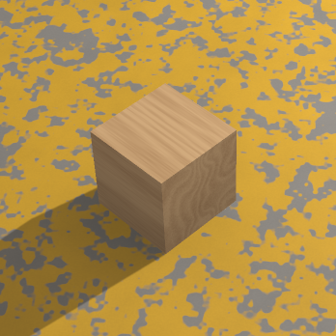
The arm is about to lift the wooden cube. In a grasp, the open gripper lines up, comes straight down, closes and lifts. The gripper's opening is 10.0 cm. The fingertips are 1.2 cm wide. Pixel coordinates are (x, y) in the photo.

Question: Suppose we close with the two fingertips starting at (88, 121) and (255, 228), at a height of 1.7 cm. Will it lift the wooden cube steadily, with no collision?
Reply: Yes
